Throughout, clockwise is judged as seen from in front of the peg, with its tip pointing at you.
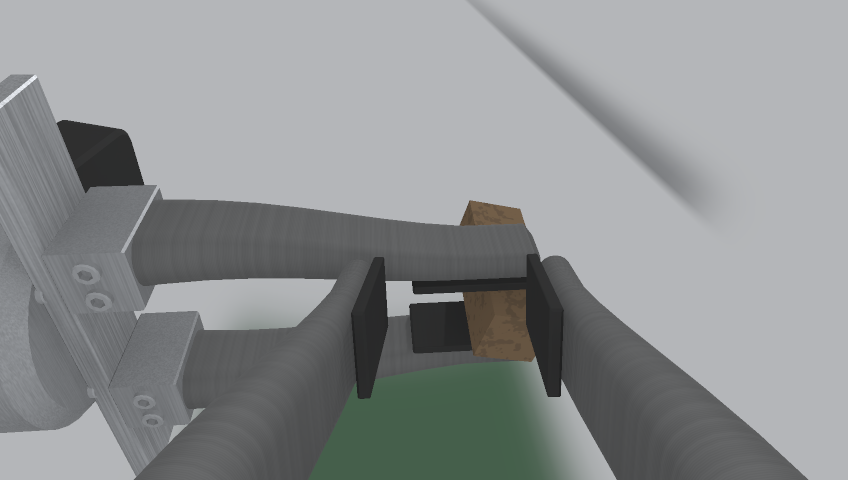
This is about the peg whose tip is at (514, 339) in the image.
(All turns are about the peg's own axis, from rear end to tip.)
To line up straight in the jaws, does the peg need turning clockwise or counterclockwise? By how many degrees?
Counterclockwise, 14.2°
